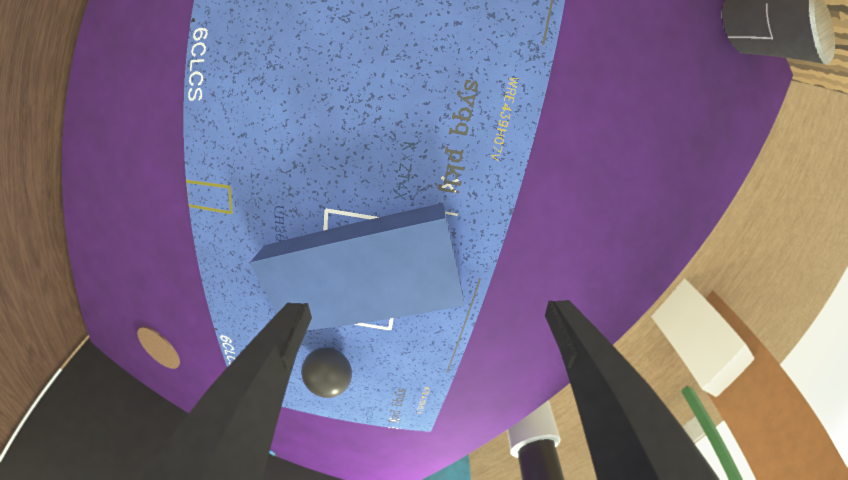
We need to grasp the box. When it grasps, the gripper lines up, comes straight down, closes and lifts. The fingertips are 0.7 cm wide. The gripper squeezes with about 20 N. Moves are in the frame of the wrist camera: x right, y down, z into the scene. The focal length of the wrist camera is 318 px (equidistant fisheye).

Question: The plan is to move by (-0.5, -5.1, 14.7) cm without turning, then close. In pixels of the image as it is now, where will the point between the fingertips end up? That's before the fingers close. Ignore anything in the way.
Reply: (419, 208)

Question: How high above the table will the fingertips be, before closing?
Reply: 1.3 cm

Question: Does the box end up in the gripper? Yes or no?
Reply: No

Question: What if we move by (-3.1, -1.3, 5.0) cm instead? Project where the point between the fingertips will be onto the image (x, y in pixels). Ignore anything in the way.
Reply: (367, 264)

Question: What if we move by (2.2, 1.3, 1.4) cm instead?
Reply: (482, 333)
